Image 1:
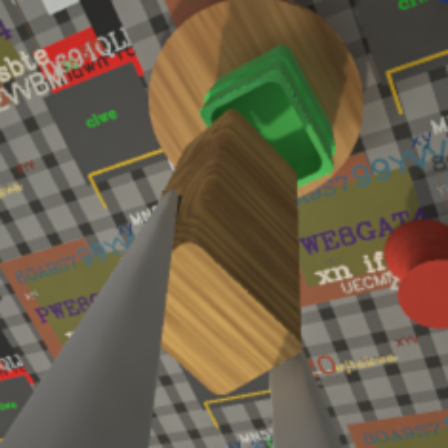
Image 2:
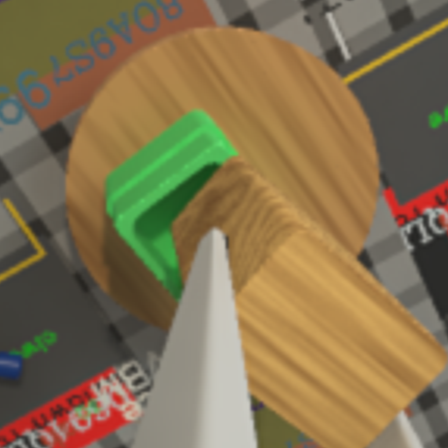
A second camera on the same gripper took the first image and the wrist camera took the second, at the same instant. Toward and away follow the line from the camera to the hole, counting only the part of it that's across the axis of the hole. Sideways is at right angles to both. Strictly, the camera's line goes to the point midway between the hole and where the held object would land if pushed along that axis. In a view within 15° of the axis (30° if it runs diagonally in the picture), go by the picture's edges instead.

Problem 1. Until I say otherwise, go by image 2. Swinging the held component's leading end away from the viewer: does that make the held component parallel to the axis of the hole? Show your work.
If it were straight, the held component would be seen about 21° from end-on
It's seen about 17° from end-on
Its back end leans 21 - 17 = 4° toward the viewer, so its leading end points away from the viewer
Answer: No

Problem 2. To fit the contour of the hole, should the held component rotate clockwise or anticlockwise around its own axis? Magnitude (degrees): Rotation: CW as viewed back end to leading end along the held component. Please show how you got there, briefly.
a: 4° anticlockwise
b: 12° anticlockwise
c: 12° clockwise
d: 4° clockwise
Across its leading end, its midline runs from (219, 273) to (287, 196)
Matched to the hole, that would run from (212, 266) to (295, 204)
So it's rolled about 12° anticlockwise
Answer: c

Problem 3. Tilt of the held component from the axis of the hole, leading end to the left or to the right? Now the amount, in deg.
0°

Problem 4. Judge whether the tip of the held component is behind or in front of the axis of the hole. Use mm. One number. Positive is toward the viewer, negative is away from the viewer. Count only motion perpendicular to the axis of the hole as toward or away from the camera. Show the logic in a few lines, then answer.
Image 2: leading end at (253, 235), hole at (216, 247)
Image 1: leading end at (240, 163), hole at (266, 140)
Let g be the gap along the axis, d the offset away from image 2's camera, and s the offset to the right in image 2
s ≈ 10.8 mm
In image 2 it looks 1.3 mm out along the axis: 0.35 g + 0.93 d - 0.06 s = 1.3
In image 1 it looks 11.0 mm out along the axis: 0.36 g - 0.79 d + 0.49 s = 11.0
Solving: g = 11.2 mm, d = -2.1 mm
Answer: 2.1
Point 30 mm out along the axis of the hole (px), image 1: (259, 170)
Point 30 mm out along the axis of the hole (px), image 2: (233, 284)
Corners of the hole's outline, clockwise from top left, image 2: (125, 225), (218, 154), (302, 268), (214, 331)
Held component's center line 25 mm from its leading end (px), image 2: (268, 260)
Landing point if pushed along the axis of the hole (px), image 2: (245, 223)
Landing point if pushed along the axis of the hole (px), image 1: (243, 152)

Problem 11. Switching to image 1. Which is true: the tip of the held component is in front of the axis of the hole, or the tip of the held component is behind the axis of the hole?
Behind

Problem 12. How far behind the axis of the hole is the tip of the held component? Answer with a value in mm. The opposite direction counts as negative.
7.9

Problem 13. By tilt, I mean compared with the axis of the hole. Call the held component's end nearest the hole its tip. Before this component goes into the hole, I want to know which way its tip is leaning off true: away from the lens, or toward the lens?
Toward the lens
